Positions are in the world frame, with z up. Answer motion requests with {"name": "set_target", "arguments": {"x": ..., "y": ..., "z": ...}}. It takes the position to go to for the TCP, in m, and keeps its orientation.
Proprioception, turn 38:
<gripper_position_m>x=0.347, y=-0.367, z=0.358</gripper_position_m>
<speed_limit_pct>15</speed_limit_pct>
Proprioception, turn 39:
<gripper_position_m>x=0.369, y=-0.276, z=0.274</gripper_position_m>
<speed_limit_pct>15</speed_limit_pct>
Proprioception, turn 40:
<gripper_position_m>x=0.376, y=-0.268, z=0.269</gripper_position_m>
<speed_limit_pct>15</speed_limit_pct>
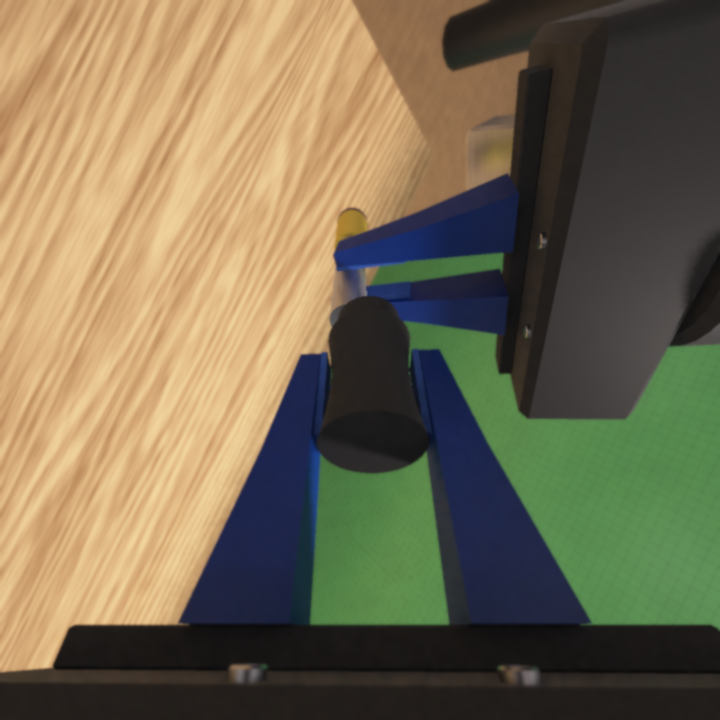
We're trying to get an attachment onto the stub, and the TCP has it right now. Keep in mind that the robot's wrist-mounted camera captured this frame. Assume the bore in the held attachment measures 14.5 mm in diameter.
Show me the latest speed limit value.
15%

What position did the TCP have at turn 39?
x=0.369, y=-0.276, z=0.274
